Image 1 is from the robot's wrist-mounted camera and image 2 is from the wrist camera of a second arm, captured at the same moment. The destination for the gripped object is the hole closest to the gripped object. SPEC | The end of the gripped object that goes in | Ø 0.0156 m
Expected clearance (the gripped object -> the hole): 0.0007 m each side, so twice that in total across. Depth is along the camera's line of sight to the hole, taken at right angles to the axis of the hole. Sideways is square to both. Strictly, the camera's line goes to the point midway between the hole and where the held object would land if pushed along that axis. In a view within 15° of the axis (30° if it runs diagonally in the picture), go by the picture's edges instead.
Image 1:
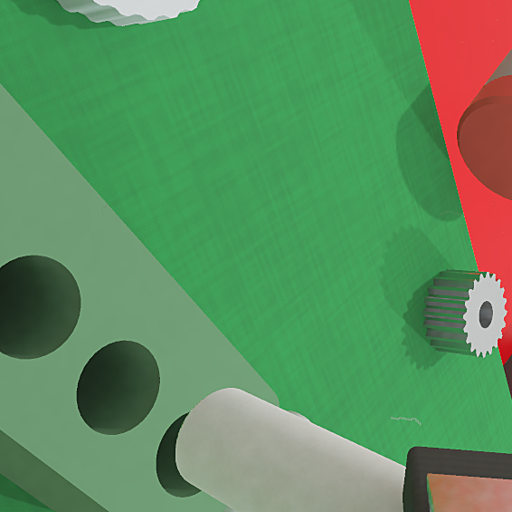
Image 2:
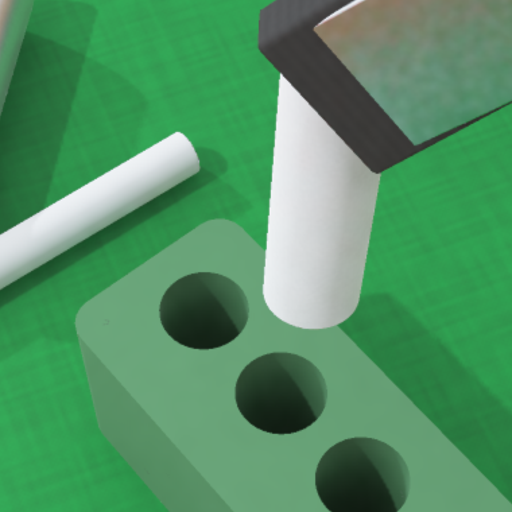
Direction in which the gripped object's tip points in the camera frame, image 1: [-0.80, -0.21, 0.57]
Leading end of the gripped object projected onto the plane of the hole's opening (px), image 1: (100, 405)
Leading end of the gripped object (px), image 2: (310, 295)
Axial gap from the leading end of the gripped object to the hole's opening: 30 mm
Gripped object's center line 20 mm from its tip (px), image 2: (322, 206)
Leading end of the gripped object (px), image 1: (214, 434)
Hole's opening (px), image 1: (120, 387)
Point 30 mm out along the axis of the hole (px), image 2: (285, 306)
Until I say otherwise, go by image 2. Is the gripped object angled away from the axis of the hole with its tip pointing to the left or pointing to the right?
Left
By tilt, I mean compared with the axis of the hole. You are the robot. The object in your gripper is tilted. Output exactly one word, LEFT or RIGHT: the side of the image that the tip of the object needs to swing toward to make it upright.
RIGHT
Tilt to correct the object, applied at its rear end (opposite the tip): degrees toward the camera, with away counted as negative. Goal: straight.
10°
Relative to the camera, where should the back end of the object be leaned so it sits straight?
Toward the camera
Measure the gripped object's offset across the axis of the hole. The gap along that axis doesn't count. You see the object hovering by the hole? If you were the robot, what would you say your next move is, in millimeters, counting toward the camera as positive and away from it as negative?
+2 mm
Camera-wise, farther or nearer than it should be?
Farther
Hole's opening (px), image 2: (281, 392)
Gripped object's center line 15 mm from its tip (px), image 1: (280, 470)
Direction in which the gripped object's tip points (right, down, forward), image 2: [-0.03, 0.54, 0.84]
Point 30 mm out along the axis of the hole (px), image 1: (234, 413)
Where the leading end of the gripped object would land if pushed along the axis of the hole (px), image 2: (303, 382)
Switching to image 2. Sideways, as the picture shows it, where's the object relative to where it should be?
Too far right
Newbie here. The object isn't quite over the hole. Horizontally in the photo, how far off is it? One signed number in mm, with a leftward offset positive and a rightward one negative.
-4 mm
